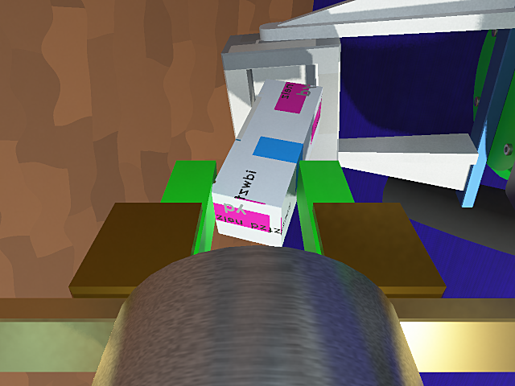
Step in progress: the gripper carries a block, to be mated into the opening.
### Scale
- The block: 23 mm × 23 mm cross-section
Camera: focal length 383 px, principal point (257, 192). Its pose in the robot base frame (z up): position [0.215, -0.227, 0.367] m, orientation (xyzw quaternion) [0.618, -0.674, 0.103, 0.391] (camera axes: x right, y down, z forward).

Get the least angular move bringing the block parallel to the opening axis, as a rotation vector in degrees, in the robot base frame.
[11, 11, -7]
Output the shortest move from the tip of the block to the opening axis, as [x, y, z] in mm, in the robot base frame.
[-0.5, 3.2, -3.5]
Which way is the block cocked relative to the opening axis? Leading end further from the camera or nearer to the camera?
nearer
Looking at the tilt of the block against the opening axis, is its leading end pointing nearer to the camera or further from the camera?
nearer
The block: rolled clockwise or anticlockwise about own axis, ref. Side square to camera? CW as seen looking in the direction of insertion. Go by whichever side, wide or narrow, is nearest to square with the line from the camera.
anticlockwise
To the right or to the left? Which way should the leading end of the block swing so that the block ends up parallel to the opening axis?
left
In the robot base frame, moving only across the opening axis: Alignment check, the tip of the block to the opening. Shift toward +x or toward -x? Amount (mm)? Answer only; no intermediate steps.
-x, 0.5 mm
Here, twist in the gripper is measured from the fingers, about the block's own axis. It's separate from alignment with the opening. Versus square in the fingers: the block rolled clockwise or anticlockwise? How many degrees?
anticlockwise, 3 degrees
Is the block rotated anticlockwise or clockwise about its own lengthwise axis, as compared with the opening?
clockwise
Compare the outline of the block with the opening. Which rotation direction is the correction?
Counterclockwise
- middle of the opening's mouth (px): (283, 99)
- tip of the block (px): (293, 106)
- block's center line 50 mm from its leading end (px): (257, 196)
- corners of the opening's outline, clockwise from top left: (246, 69), (315, 64), (316, 127), (254, 130)
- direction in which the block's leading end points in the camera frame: [0.30, -0.75, 0.59]
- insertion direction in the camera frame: [0.10, -0.62, 0.78]
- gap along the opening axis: 6.5 mm
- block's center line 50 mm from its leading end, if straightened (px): (288, 176)
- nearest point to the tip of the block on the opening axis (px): (282, 106)
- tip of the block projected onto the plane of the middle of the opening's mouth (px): (294, 99)
